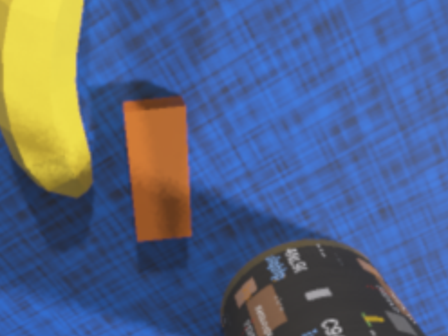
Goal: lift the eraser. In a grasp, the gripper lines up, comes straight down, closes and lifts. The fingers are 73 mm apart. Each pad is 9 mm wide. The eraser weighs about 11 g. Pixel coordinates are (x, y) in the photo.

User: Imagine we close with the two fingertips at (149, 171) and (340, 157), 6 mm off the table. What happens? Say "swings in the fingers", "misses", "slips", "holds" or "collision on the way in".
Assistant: collision on the way in
